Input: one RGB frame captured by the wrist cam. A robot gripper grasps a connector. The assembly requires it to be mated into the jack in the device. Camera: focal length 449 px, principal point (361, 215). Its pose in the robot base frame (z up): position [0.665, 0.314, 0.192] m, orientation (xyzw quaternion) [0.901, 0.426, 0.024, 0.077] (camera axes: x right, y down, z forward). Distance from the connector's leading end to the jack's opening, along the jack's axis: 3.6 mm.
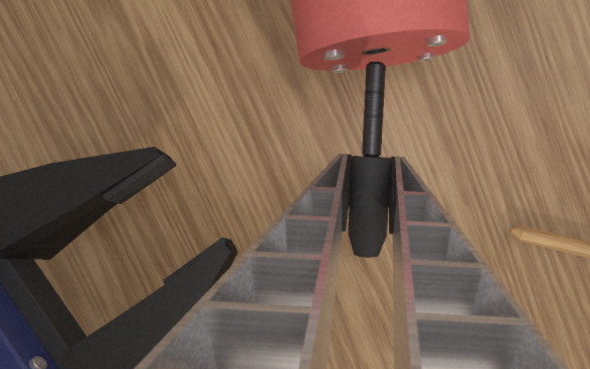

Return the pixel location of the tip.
(376, 62)

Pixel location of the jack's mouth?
(375, 51)

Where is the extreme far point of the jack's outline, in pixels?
(376, 53)

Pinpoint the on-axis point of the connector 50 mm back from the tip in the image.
(368, 216)

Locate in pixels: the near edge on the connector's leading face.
(376, 61)

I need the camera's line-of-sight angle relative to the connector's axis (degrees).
81°

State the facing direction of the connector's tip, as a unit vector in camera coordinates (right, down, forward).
[0.05, -0.99, -0.16]

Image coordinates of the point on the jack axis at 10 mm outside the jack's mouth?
(379, 83)

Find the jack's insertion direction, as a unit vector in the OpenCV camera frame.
[-0.12, -0.98, -0.16]

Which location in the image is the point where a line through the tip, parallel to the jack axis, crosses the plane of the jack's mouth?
(374, 50)

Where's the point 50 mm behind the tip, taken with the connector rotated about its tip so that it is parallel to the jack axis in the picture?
(393, 215)

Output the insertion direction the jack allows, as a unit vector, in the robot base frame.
[-0.85, 0.53, 0.00]

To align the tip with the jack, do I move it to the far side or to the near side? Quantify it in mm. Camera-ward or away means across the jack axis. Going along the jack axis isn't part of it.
Far side, 0.8 mm

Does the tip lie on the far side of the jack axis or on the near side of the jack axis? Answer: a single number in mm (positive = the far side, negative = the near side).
-0.8

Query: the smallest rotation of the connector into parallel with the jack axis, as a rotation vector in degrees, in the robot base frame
[0, 0, 10]

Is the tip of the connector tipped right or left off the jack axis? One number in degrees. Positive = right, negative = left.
+10

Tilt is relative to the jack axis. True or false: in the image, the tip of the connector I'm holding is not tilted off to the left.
True
